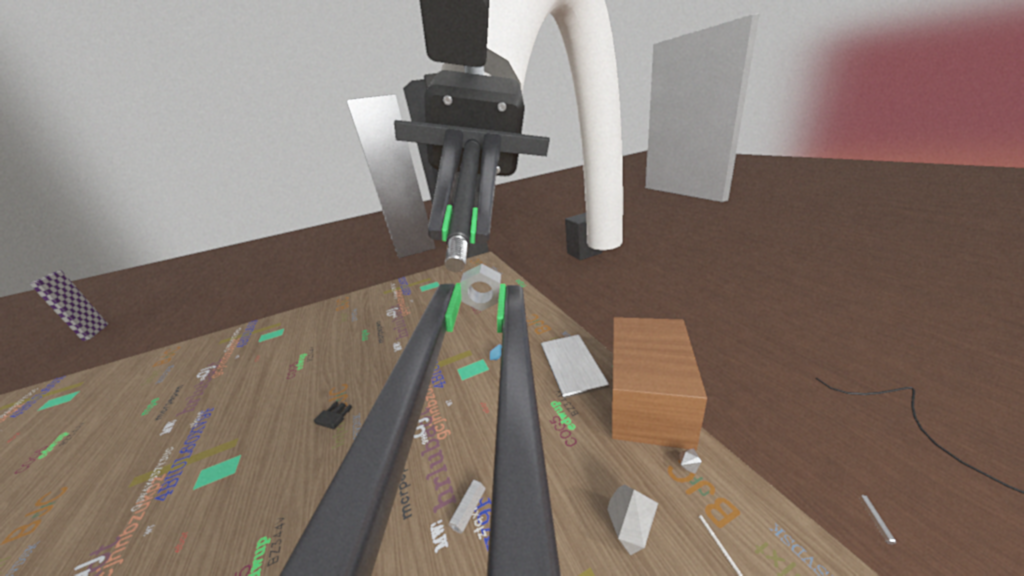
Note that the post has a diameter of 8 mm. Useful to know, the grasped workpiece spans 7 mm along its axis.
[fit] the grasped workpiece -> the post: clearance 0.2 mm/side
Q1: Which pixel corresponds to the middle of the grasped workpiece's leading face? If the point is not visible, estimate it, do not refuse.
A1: (482, 282)
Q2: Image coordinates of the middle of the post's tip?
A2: (454, 264)
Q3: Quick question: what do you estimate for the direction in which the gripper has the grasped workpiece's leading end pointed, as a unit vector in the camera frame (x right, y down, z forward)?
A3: [0.01, -0.49, 0.87]
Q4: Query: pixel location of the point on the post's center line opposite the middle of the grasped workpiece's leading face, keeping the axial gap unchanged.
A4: (451, 285)
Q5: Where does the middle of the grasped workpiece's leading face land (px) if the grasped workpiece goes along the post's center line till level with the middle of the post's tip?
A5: (483, 262)
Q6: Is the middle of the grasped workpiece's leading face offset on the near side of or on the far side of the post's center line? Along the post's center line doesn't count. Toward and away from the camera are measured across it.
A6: Near side
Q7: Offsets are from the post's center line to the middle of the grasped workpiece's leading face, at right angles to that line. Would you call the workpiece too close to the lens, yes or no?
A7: Yes
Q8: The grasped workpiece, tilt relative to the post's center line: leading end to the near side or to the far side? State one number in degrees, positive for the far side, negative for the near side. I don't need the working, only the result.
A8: 12.9
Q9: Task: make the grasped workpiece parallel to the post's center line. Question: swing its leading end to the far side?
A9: No
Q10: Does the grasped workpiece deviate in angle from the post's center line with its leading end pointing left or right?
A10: Right
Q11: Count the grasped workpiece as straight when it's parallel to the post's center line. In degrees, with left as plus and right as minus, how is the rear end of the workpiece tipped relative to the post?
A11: +4.7°
